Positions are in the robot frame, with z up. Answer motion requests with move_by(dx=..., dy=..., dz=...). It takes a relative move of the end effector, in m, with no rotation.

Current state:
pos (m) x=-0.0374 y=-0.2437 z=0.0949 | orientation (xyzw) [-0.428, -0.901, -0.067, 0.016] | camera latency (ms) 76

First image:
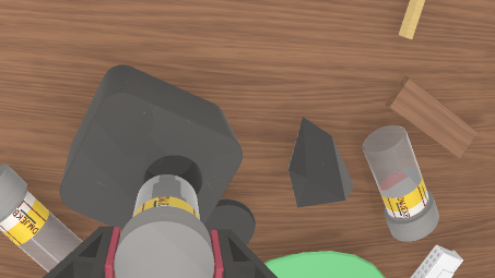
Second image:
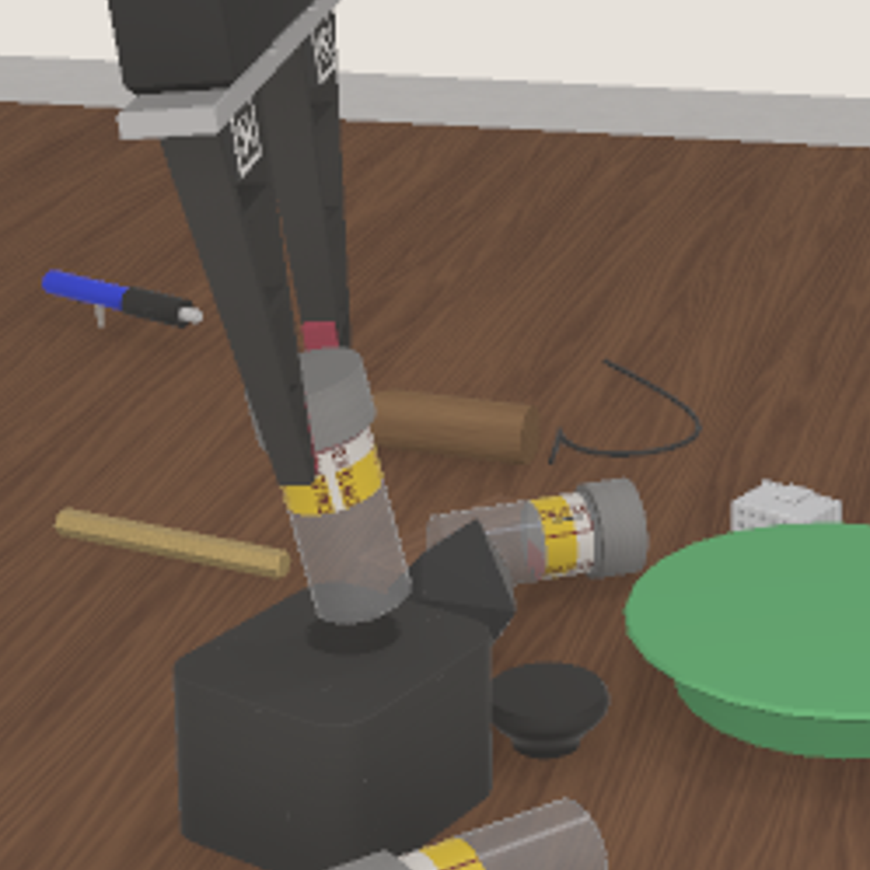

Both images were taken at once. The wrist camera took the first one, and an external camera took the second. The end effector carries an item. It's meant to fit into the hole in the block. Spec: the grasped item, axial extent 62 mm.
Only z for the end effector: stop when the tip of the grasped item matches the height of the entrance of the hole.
move_by(dx=0.0000, dy=0.0000, dz=-0.0104)
